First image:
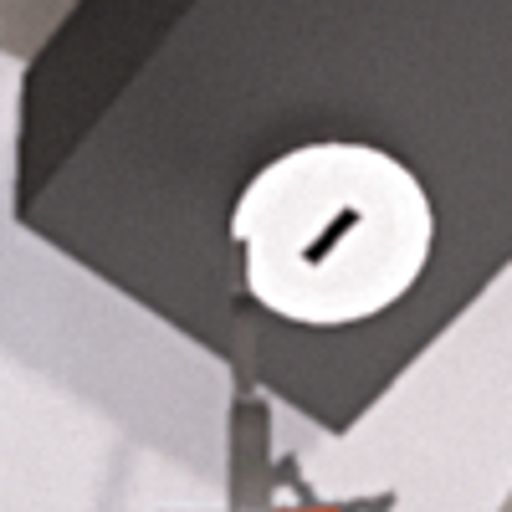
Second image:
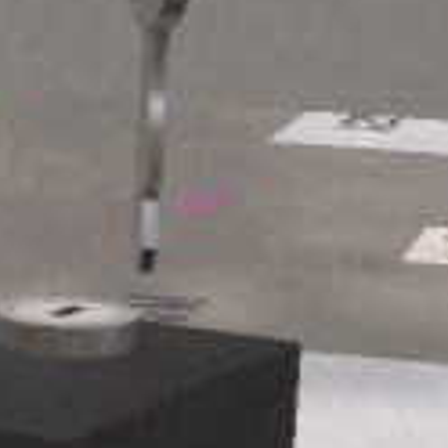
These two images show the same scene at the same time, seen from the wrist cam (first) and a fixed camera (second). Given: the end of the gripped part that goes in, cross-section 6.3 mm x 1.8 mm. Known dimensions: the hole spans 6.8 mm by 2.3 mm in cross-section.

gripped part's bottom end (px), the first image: (239, 243)
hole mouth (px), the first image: (330, 235)
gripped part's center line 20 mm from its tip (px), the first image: (244, 389)
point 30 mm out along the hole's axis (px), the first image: (363, 416)
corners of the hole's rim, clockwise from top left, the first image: (346, 201), (365, 215), (316, 269), (296, 255)
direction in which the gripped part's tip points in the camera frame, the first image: [0.01, -0.71, 0.71]
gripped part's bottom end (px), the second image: (143, 272)
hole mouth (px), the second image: (67, 311)
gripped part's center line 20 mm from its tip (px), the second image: (153, 99)
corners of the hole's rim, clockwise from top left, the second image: (45, 315), (71, 306), (88, 308), (62, 317)
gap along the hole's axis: 5.1 mm
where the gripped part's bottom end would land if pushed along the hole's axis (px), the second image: (141, 315)
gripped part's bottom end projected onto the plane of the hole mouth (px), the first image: (236, 216)
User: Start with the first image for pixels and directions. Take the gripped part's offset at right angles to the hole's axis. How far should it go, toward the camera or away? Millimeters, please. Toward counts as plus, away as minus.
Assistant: -3.4 mm
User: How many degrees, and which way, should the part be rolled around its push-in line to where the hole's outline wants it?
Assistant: 38.8° clockwise.
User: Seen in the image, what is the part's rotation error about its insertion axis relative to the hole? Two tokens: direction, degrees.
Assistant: anticlockwise 38.8
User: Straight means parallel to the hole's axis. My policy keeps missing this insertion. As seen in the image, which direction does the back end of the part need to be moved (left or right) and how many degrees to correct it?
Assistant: Right, 3.0 degrees
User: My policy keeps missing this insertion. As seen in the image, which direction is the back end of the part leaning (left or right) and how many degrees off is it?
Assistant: Left, 3.0 degrees
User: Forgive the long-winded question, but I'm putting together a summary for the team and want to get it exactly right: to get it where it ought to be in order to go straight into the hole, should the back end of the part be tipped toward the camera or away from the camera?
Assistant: Toward
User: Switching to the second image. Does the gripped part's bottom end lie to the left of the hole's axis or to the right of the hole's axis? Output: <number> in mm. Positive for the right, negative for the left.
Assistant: 8.7
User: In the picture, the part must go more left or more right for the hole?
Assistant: More left
